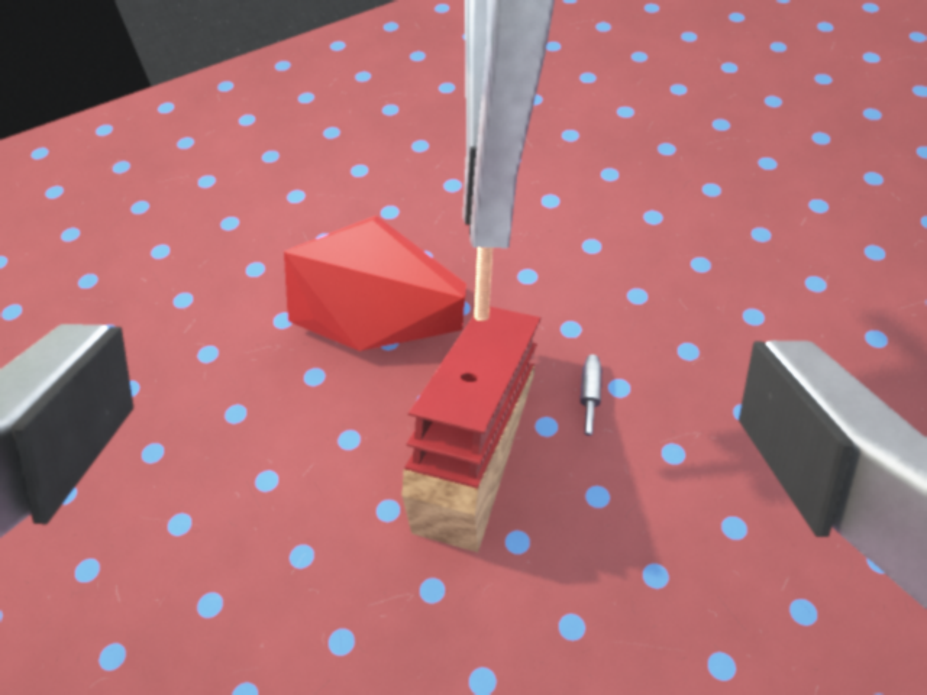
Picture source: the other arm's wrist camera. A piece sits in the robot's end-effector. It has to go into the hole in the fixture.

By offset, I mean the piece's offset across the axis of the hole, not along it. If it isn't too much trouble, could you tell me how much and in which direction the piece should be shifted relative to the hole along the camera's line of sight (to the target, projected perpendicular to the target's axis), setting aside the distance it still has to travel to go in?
3.3 mm toward the camera
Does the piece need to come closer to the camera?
Yes.
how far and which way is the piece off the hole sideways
2.4 mm right
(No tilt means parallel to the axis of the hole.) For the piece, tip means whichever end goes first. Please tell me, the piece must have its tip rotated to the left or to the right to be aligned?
To the left.
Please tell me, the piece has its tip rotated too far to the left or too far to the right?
Too far to the right.
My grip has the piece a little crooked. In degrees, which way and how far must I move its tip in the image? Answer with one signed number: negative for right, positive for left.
3°
